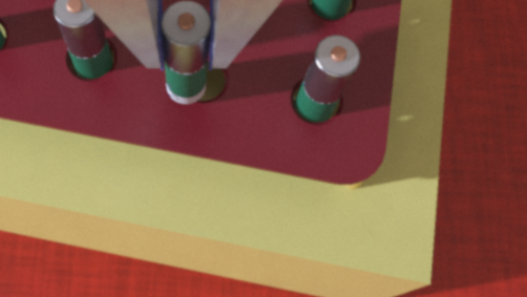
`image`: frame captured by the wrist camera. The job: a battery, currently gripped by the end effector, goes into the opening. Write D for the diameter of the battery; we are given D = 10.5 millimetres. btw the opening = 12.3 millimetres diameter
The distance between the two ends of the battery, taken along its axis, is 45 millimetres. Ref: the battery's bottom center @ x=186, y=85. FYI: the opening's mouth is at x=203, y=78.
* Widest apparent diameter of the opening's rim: 45 px
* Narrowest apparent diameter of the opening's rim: 41 px
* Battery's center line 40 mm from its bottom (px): x=186, y=29
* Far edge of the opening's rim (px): x=203, y=58
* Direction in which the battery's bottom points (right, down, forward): [-0.01, 0.31, 0.95]
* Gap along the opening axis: 2.4 mm
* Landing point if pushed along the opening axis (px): x=186, y=88
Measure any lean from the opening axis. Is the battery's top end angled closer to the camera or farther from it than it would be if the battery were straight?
It's angled closer to the camera.
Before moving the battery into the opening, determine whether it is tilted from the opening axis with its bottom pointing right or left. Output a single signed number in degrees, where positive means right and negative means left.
0
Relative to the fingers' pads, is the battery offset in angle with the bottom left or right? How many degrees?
Left, 1°
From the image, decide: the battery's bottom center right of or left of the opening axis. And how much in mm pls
Left, 4.6 mm
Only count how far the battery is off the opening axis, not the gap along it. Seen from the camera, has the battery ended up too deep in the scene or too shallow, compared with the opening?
Too shallow
